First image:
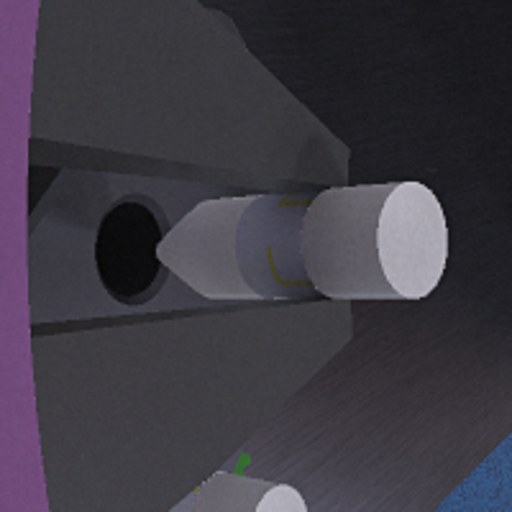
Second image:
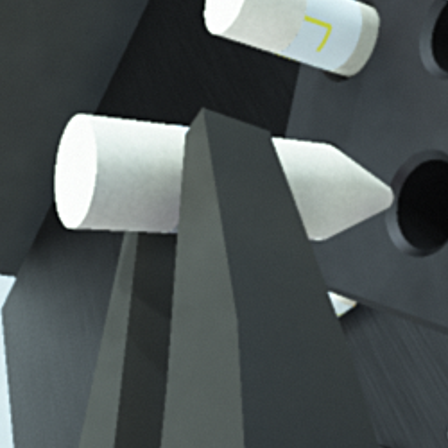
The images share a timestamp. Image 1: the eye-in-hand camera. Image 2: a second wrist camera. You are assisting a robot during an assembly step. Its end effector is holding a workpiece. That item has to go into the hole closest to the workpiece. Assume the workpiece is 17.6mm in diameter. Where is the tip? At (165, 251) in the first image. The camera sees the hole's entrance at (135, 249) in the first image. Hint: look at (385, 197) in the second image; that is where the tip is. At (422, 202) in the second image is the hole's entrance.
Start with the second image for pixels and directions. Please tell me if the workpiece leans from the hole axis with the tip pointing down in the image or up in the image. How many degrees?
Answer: 6° up

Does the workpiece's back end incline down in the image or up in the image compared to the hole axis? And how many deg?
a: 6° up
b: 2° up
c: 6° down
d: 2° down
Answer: c

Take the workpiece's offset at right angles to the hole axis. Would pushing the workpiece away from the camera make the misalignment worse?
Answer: No

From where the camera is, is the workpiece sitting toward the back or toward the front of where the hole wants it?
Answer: front

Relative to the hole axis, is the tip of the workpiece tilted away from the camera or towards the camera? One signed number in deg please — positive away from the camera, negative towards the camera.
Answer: 1

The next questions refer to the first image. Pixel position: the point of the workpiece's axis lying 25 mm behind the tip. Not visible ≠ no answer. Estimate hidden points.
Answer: (247, 247)

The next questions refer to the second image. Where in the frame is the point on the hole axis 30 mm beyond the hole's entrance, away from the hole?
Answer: (303, 174)

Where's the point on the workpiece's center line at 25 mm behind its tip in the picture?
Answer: (278, 188)

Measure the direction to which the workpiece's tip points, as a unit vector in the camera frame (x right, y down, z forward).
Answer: [0.86, 0.09, 0.50]

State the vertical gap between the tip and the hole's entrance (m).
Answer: 0.011

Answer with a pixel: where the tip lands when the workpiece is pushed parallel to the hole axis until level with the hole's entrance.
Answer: (424, 206)

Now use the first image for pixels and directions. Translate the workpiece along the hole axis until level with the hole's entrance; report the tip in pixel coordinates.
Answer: (131, 249)

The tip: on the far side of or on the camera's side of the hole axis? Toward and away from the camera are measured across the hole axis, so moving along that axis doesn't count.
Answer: Camera's side

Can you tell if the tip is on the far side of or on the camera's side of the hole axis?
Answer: Camera's side
